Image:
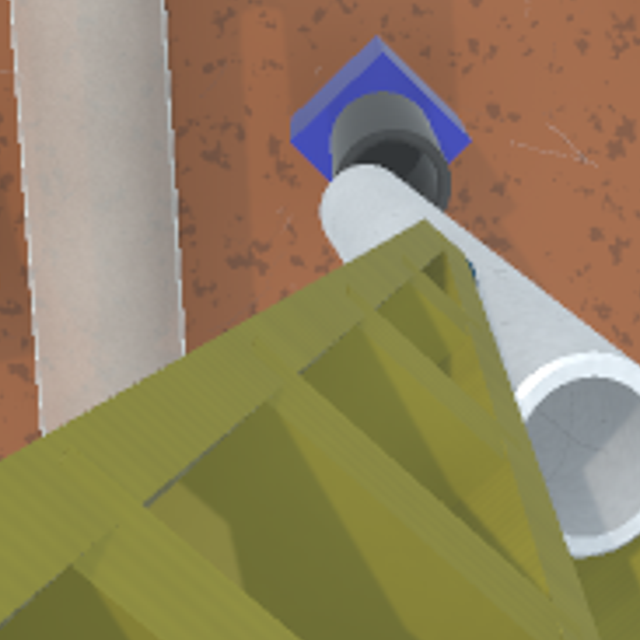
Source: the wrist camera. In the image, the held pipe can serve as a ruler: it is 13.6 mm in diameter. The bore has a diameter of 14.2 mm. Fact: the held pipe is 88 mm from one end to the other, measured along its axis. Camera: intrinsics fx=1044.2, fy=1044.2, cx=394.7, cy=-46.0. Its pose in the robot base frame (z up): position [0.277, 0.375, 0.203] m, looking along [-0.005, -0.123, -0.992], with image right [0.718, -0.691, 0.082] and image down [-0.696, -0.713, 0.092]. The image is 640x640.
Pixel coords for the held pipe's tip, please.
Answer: (365, 210)
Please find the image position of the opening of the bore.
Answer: (393, 186)
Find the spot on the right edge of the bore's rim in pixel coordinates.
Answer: (437, 177)
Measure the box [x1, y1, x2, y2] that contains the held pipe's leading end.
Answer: [320, 164, 408, 255]
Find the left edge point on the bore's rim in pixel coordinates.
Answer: (348, 196)
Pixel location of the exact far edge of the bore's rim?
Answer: (402, 229)
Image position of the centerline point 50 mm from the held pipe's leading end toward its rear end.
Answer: (448, 301)
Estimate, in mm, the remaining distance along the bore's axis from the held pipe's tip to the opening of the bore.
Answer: 6.8 mm
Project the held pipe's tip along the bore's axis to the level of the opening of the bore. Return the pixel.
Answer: (362, 195)
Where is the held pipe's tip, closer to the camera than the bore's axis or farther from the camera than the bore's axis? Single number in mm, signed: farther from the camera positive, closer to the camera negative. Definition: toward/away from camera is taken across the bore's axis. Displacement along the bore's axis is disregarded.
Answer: 0.3
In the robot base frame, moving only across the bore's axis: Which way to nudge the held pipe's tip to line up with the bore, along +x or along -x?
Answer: +x
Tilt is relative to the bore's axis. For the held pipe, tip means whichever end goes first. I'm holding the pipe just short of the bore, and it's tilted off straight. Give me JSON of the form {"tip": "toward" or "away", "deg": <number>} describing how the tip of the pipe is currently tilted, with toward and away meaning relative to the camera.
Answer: {"tip": "away", "deg": 7}
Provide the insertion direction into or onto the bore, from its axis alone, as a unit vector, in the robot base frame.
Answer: [0.00, 0.00, -1.00]
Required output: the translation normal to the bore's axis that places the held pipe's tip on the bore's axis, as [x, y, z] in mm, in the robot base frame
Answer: [4.3, -2.4, 0.0]
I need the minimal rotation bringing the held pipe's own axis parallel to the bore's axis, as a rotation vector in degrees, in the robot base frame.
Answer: [1, -11, 0]
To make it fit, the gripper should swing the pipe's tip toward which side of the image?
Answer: Right
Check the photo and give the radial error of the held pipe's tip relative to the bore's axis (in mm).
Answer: 4.9 mm
